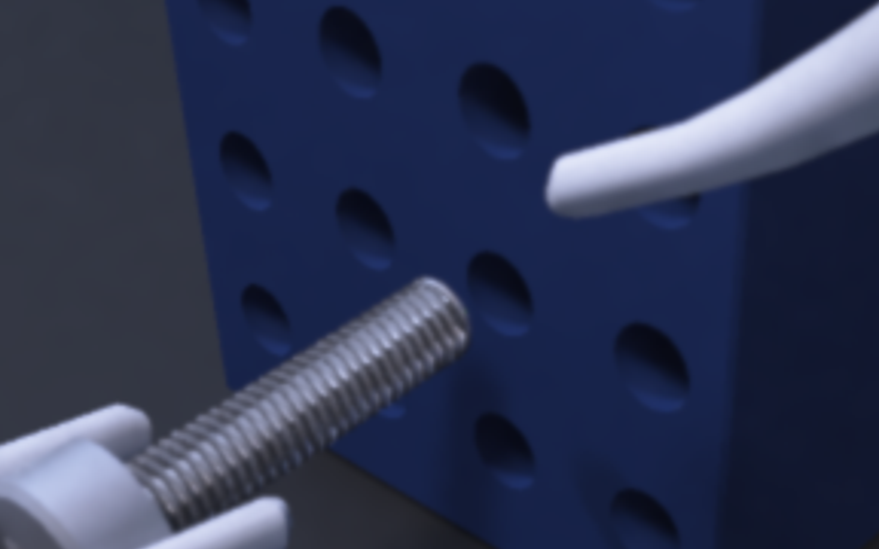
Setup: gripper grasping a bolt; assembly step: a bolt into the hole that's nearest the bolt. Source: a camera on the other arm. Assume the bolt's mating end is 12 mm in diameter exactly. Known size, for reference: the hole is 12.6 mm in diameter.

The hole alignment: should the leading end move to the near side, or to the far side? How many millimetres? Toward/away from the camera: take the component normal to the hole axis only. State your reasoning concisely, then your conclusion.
Leading end at (442, 316), hole at (499, 293)
Gap along the axis ≈ 9.3 mm
Pushed straight in, it lands at (490, 289)
Its miss has a component of 5.2 px to the far side
Scale that way ≈ 4.44 px/mm
Offset = 5.2 / 4.44 = 1.2 mm
Answer: 1.2 mm to the near side
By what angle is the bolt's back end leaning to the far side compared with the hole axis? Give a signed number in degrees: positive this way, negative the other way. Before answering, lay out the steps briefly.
Leading end at (442, 316)
50 mm back along its center line: (143, 510)
If it were straight, that would be at (137, 489)
The difference has a component of 6.2 px to the far side
At about 3.47 px/mm, that's 6.2 / 3.47 = 1.8 mm
Its back end leans asin(1.8 / 50) = 2° that way, so its leading end points to the near side
Answer: 2
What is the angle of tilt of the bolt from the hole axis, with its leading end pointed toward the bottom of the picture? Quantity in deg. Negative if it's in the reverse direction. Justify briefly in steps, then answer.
Leading end at (442, 316)
50 mm back along its center line: (143, 510)
If it were straight, that would be at (137, 489)
The difference has a component of 21.0 px toward the bottom of the picture
At about 8.65 px/mm, that's 21.0 / 8.65 = 2.4 mm
Its back end leans asin(2.4 / 50) = 3° that way, so its leading end points toward the top of the picture
Answer: -3
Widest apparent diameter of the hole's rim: 93 px
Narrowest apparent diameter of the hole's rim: 56 px
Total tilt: 3 degrees
